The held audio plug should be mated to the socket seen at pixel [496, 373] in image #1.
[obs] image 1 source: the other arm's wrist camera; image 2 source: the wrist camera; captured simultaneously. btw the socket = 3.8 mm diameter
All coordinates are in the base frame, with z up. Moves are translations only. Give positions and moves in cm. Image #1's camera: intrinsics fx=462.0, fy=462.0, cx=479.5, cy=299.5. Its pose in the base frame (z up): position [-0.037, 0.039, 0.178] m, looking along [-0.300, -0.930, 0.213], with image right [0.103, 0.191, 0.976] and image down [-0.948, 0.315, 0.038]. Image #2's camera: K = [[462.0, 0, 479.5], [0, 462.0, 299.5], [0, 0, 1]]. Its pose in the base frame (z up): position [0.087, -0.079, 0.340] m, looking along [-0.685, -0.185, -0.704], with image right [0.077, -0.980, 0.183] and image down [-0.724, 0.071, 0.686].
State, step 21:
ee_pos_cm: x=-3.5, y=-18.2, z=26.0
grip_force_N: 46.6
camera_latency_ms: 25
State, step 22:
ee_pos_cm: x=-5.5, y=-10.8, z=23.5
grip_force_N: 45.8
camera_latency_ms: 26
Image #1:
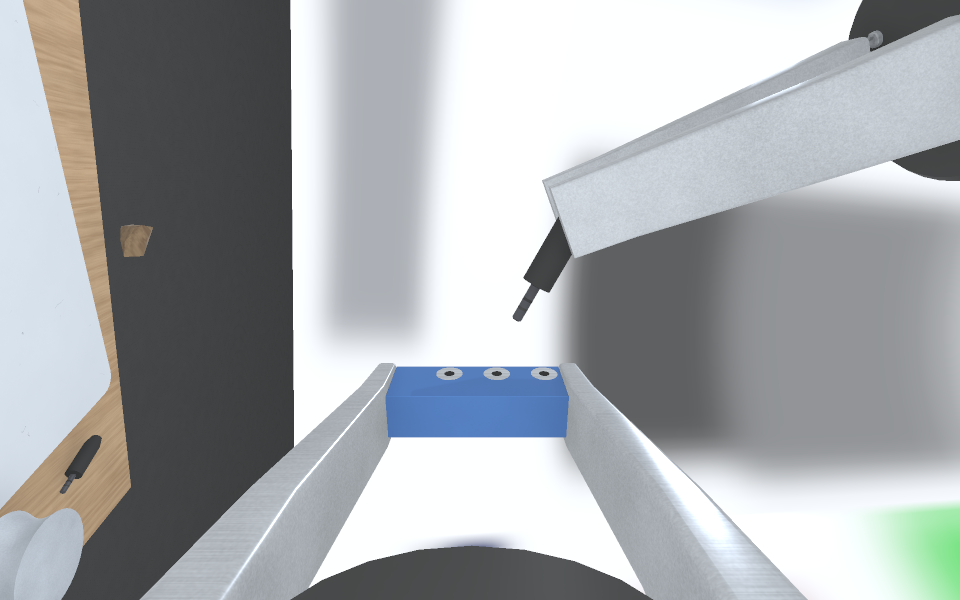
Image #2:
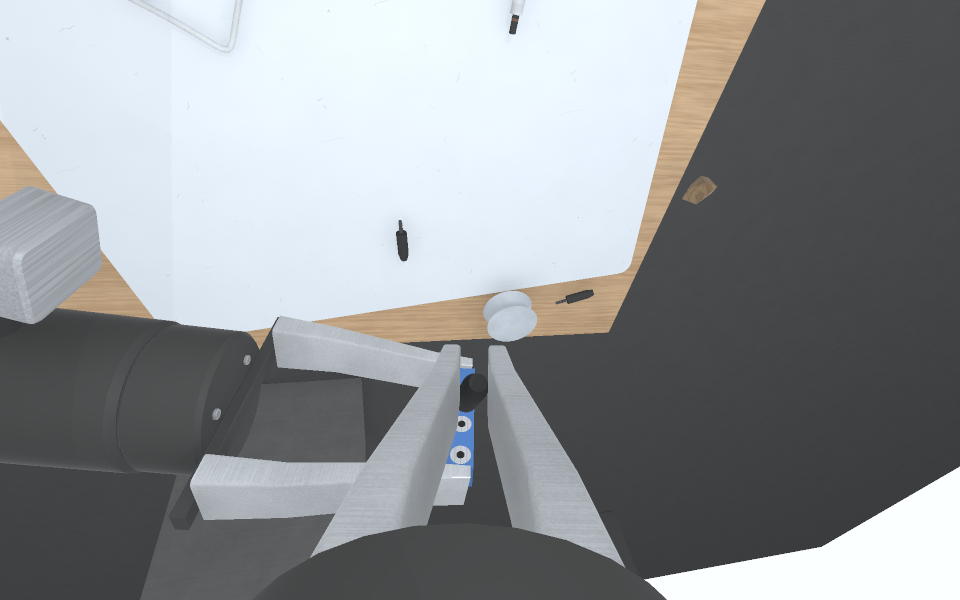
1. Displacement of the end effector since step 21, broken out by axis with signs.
x=-2.0, y=7.4, z=-2.5
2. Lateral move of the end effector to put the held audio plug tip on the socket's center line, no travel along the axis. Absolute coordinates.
x=-5.6, y=-11.0, z=22.9
